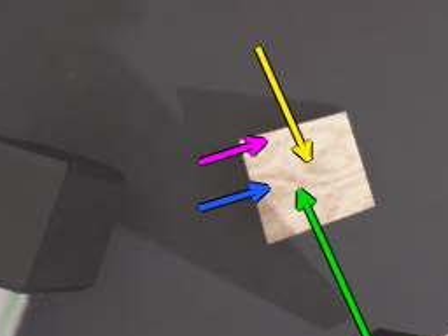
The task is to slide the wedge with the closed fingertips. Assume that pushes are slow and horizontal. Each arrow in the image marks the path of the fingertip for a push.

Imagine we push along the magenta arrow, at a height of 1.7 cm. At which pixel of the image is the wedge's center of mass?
[295, 177]

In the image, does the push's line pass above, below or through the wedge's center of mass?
Above it

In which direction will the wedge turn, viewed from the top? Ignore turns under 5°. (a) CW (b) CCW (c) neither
a
